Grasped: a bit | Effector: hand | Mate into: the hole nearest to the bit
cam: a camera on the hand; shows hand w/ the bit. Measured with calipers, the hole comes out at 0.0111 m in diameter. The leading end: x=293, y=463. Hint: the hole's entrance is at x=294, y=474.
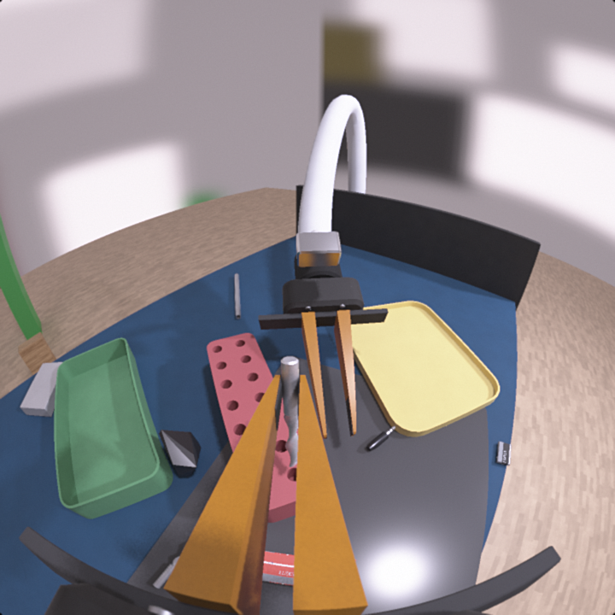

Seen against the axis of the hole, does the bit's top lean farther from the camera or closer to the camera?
Farther
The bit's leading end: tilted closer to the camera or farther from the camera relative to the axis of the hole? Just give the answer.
Closer
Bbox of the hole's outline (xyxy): [286, 467, 302, 481]
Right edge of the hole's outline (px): x=302, y=473
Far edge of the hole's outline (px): x=293, y=467
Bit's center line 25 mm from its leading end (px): x=292, y=434
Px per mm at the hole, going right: 1.4
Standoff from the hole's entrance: 22.0 mm
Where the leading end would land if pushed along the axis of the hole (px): x=294, y=474
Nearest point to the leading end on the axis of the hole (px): x=293, y=463
